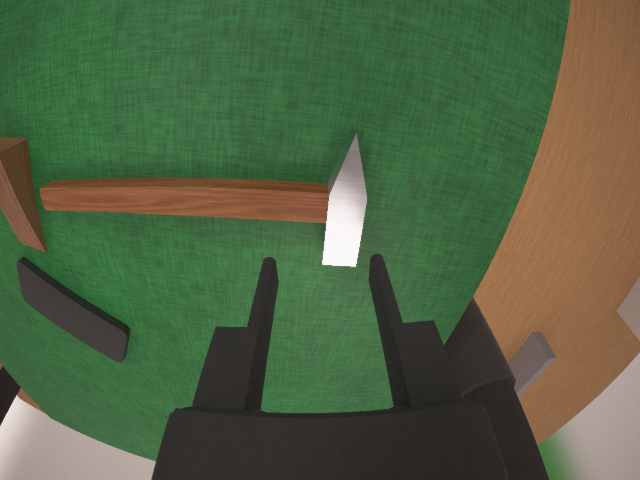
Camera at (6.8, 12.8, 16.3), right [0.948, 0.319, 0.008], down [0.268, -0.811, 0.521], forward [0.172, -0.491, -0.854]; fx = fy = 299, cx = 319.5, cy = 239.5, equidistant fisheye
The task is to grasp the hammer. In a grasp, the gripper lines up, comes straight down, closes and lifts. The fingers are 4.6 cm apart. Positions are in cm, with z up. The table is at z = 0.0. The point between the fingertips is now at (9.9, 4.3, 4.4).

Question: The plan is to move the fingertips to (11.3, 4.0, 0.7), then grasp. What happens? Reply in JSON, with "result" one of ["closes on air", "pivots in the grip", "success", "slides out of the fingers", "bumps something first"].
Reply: {"result": "success"}

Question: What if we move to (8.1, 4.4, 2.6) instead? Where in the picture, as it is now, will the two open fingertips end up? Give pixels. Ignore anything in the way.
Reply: (249, 241) and (334, 238)

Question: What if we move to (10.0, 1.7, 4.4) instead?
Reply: (267, 306) and (351, 305)

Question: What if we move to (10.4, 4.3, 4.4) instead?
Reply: (286, 274) and (377, 271)

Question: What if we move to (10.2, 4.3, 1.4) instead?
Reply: (287, 240) and (365, 238)

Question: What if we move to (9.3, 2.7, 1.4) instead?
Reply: (266, 258) and (341, 256)

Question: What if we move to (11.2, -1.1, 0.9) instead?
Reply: (282, 303) and (347, 302)

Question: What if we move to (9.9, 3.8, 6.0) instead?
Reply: (271, 300) and (369, 298)
